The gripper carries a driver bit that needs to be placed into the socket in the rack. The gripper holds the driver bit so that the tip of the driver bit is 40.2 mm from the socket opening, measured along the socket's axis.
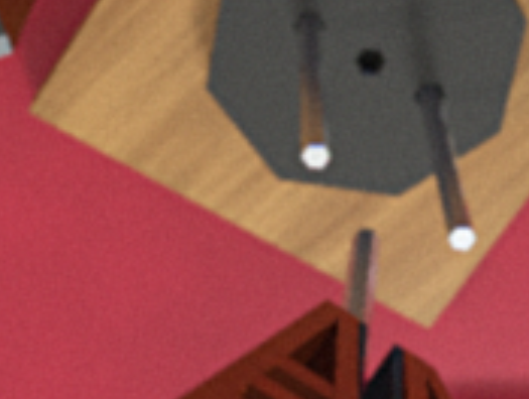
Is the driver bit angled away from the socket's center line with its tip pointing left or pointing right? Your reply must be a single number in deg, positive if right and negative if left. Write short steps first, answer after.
Tip at [365, 239]
10 mm back along its center line: [361, 279]
If it were straight, that would be at [371, 292]
The difference has a component of 8.9 px left
At about 9.9 px/mm, that's 8.9 / 9.9 = 0.9 mm
Its back end leans asin(0.9 / 10) = 5° that way, so its tip points right
Answer: +5

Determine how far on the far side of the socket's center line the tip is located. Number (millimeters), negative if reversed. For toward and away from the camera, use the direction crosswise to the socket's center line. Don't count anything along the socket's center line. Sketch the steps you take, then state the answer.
Tip at [365, 239], socket at [370, 61]
Gap along the axis ≈ 40.2 mm
Pushed straight in, it lands at [348, 79]
Its miss has a component of 15.3 px farther from the camera
Scale that way ≈ 6.77 px/mm
Offset = 15.3 / 6.77 = 2.3 mm
Answer: +2.3

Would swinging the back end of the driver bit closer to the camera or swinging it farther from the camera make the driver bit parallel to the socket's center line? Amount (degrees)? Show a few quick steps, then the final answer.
Tip at [365, 239]
10 mm back along its center line: [361, 279]
If it were straight, that would be at [371, 292]
The difference has a component of 13.1 px closer to the camera
At about 8.6 px/mm, that's 13.1 / 8.6 = 1.5 mm
Its back end leans asin(1.5 / 10) = 9° that way, so its tip points farther from the camera
Answer: farther, 9 degrees

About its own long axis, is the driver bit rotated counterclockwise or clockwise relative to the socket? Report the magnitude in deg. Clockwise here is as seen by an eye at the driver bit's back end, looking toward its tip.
Can't tell exactly from this view: somewhere between 9 degrees clockwise and 25 degrees counterclockwise. I'd look again from closer, or from another side.
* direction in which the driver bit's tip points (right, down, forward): [0.05, -0.15, 0.99]
